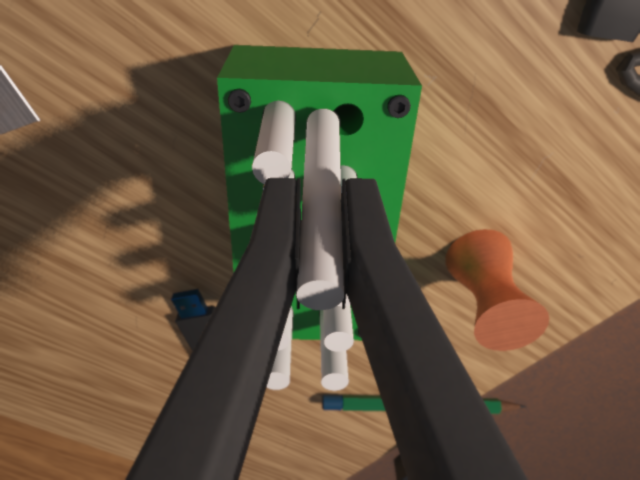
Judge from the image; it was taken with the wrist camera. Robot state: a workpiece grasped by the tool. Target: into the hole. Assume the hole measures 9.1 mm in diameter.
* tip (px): (323,123)
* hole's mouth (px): (347,119)
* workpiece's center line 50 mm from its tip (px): (320,261)
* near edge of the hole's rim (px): (345,103)
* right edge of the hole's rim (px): (363,117)
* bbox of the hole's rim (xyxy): [330, 103, 363, 135]
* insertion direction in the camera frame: [-0.02, -0.59, 0.81]
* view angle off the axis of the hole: 22 deg
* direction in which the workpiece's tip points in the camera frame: [0.01, -0.70, 0.71]
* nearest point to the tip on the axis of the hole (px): (347,124)
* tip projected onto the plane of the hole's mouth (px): (322,118)

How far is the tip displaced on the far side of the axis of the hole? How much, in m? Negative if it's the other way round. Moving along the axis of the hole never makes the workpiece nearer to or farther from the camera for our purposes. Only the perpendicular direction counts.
-0.0011

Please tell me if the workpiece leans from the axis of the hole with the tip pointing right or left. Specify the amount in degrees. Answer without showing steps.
right, 3 deg

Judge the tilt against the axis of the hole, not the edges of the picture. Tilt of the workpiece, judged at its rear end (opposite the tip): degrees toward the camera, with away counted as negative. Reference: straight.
-8°

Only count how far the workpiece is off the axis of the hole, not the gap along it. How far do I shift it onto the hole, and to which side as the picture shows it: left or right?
6.5 mm to the right

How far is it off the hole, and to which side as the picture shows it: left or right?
6.5 mm to the left
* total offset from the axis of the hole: 0.0066 m
